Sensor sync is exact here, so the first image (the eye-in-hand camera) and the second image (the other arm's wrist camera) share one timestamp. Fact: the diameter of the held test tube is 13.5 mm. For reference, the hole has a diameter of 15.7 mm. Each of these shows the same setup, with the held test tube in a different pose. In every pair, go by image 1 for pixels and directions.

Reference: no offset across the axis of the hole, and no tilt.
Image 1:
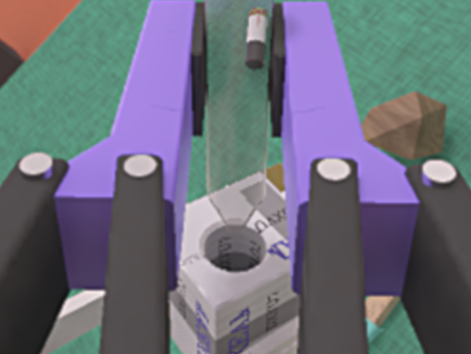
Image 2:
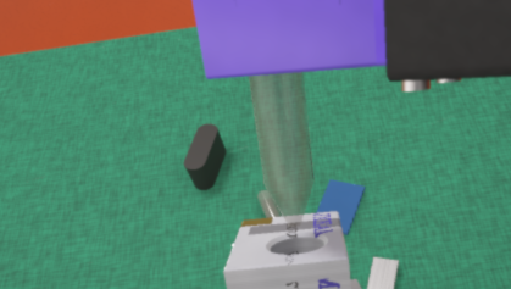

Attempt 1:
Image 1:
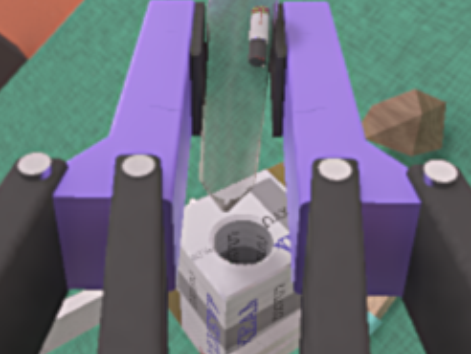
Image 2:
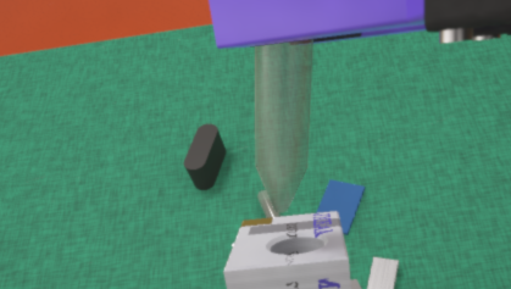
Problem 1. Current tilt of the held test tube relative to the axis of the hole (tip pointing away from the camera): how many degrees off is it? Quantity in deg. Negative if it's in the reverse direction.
8.4
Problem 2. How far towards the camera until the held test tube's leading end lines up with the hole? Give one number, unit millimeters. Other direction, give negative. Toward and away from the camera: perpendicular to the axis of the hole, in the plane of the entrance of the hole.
0.4
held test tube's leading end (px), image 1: (225, 206)
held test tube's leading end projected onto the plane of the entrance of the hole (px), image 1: (225, 237)

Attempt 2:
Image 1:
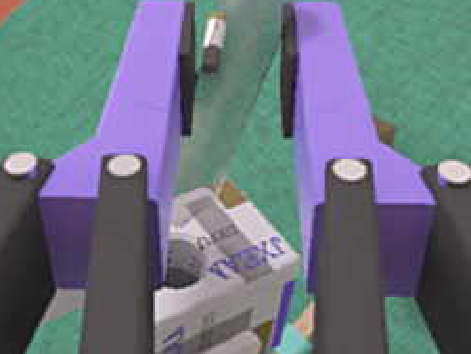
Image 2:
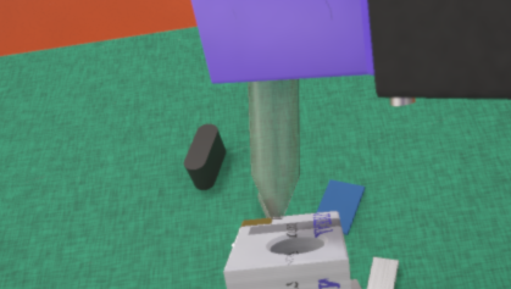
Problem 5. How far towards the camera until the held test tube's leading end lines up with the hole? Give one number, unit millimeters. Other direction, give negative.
5.5
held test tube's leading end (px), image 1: (176, 222)
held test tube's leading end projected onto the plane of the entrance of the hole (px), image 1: (174, 242)

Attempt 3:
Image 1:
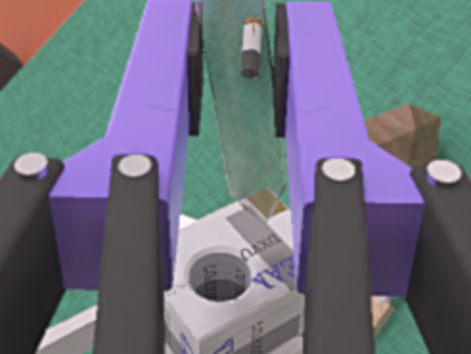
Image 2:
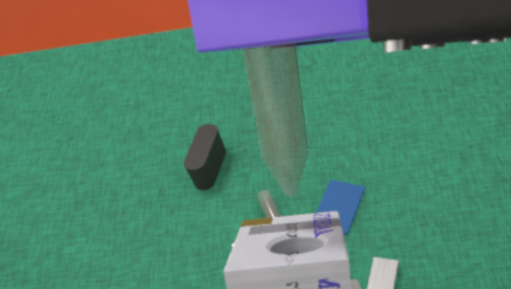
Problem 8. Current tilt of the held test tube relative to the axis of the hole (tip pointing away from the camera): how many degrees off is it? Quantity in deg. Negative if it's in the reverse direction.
4.1
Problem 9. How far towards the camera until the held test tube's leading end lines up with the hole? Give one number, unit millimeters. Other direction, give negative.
7.8
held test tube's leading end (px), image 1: (262, 218)
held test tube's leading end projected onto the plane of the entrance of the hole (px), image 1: (260, 250)

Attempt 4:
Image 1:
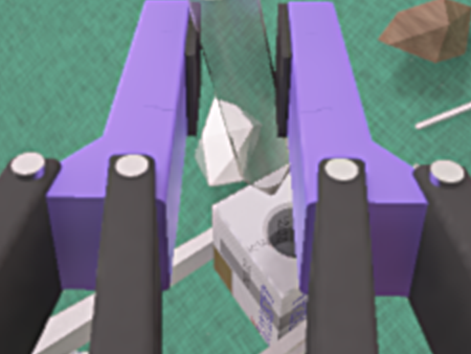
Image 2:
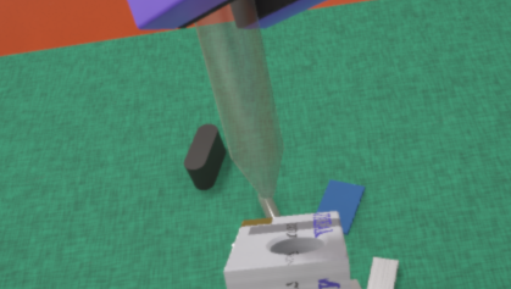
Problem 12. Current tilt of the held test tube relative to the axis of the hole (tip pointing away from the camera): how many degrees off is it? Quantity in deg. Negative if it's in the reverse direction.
3.5
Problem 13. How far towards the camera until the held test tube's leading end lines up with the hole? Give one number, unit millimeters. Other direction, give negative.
1.2
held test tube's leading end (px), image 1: (271, 189)
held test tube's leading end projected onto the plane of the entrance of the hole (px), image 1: (268, 222)

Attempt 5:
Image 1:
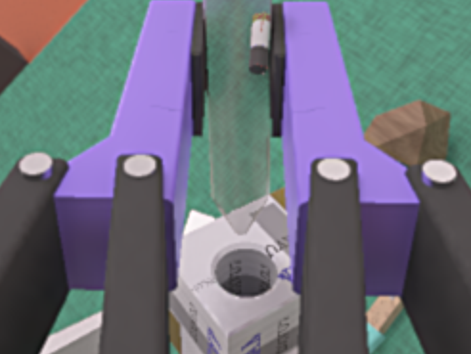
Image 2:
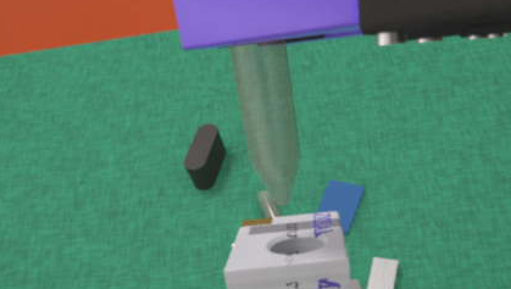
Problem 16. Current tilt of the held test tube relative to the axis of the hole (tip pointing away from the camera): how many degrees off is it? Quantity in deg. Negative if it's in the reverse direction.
-0.8
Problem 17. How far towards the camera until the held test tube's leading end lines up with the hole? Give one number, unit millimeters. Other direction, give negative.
1.9
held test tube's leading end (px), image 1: (241, 230)
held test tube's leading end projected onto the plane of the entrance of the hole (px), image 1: (240, 263)
